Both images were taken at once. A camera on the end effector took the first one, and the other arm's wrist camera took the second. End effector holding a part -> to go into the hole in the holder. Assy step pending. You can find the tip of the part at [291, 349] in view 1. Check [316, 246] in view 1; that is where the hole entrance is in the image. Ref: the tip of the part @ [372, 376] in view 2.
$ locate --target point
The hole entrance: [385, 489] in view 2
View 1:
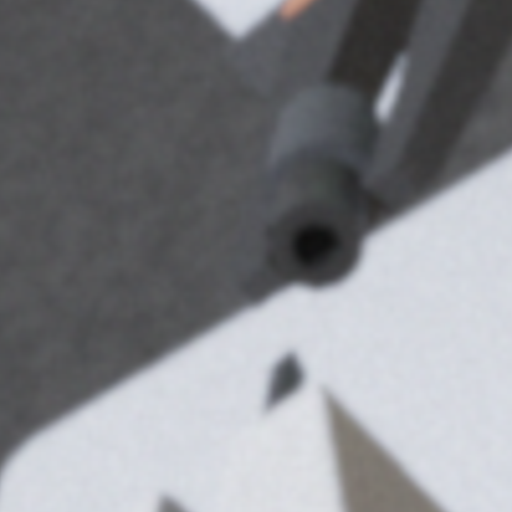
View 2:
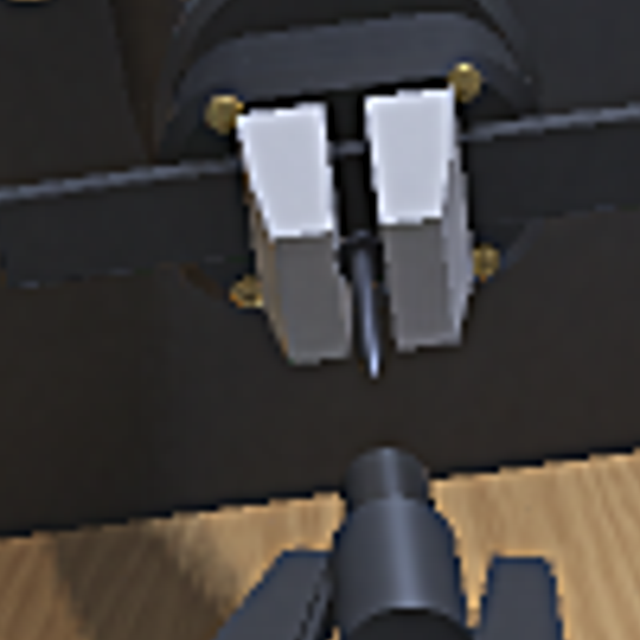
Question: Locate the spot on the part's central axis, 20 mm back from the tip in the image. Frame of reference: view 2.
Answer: [365, 299]
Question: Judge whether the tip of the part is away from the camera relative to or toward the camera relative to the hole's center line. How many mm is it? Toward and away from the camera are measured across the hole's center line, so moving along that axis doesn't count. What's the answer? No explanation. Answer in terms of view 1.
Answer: 0.7 mm toward
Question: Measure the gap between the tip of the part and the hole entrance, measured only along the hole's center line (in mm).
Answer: 22.4
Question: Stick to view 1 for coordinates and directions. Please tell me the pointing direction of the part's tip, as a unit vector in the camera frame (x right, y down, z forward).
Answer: [0.08, -0.33, 0.94]
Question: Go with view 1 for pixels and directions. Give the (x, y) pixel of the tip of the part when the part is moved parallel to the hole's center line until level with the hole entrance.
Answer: [307, 238]
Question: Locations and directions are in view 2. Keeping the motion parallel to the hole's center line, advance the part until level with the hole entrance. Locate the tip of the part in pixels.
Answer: [384, 478]
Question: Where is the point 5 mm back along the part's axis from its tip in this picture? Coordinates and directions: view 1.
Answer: [286, 380]
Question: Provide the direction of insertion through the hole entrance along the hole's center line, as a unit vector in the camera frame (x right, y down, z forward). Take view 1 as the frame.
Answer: [0.08, -0.32, 0.94]
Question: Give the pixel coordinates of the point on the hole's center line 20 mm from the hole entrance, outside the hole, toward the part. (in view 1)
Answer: [303, 345]
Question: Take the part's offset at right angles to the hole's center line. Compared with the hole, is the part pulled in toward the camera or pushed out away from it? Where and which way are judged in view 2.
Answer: Pulled in
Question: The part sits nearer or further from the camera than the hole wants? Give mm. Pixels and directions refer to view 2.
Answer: Nearer, 1.1 mm.
